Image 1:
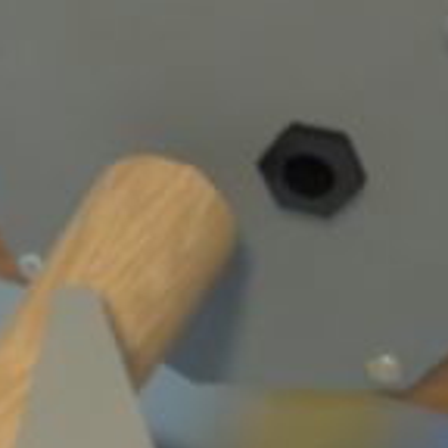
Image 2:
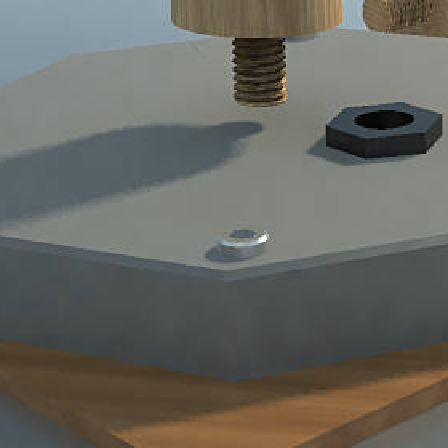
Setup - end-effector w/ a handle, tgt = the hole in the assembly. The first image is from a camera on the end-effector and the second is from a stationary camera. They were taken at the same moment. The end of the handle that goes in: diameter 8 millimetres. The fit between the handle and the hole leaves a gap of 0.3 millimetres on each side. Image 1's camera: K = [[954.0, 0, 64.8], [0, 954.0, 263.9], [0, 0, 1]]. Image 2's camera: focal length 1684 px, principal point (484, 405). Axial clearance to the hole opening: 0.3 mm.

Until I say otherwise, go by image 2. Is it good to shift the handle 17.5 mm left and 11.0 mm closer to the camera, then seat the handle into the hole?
Not yet. That move goes the wrong way. Tilt the handle's rear end 3 degrees left, pivoting on its tip. Shift the handle 17.5 mm right and 11.0 mm closer to the camera. Then push it straight in.
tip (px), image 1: (187, 183)
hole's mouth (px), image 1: (308, 176)
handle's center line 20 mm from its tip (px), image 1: (141, 252)
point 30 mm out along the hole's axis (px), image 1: (247, 302)
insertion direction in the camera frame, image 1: [0.44, -0.62, 0.65]
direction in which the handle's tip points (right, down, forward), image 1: [0.44, -0.58, 0.68]
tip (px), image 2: (260, 100)
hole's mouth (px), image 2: (384, 119)
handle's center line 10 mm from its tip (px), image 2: (258, 32)
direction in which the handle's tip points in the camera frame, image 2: [-0.02, 0.90, 0.43]
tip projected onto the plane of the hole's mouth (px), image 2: (260, 102)
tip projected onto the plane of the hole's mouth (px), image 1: (188, 182)
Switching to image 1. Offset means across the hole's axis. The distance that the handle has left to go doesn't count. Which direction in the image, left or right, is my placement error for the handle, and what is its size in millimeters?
Left, 16.3 mm
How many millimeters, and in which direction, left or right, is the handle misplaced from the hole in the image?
16.3 mm, left
